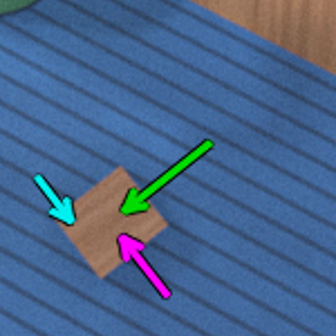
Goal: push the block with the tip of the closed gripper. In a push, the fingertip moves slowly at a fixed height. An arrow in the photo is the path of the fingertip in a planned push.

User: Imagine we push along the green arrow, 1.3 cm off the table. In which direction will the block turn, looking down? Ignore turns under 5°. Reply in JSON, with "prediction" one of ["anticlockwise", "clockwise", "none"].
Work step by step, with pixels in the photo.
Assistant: The push goes from (208, 143) to (125, 209).
In the photo, it goes mostly left.
The center of mass is at (110, 222).
The push's line passes through the center of mass.
Pushing left, through the center of mass, slides it with almost no turn.
Answer: {"prediction": "none"}
